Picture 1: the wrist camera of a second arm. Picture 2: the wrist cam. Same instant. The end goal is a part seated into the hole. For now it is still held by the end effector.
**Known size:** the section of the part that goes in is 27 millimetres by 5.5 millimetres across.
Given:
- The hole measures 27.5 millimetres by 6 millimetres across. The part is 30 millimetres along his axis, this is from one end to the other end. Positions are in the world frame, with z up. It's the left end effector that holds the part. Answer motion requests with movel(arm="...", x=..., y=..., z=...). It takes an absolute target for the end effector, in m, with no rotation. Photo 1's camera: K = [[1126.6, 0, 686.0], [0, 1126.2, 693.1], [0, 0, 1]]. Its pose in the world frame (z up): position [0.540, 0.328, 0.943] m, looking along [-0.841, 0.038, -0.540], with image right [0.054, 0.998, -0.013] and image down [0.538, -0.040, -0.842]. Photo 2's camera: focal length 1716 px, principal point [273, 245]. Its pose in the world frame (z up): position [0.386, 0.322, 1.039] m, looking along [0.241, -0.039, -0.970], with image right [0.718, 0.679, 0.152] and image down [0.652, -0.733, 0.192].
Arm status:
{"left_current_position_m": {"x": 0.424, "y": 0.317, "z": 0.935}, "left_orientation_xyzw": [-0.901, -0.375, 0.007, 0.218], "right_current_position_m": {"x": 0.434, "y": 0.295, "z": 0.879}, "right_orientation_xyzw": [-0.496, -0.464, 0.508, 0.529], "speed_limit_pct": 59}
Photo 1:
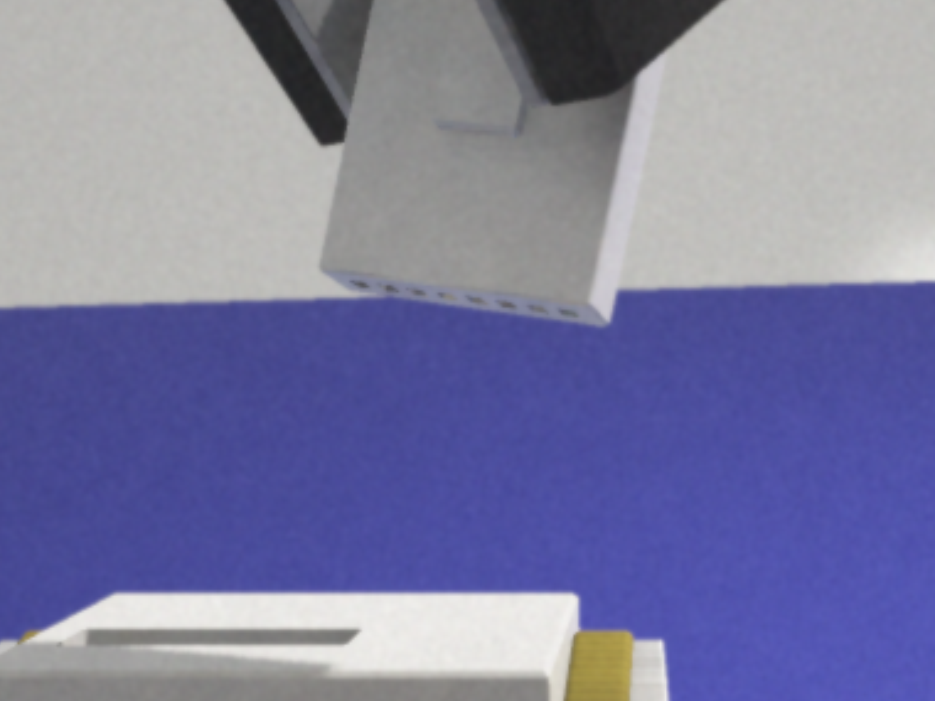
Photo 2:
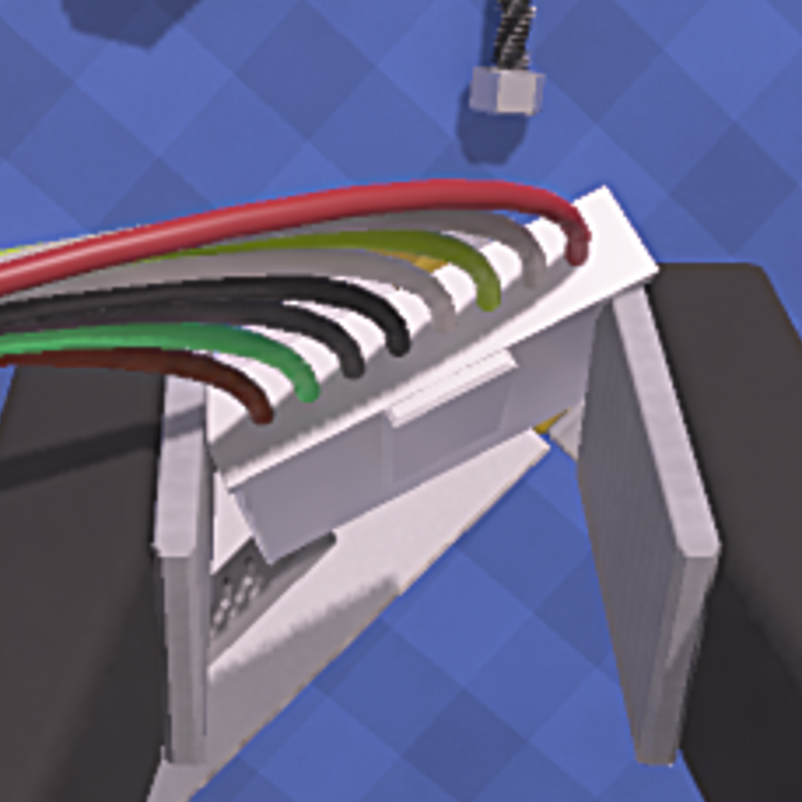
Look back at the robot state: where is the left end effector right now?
{"x": 0.424, "y": 0.317, "z": 0.935}

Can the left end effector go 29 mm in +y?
movel(arm="left", x=0.424, y=0.346, z=0.935)
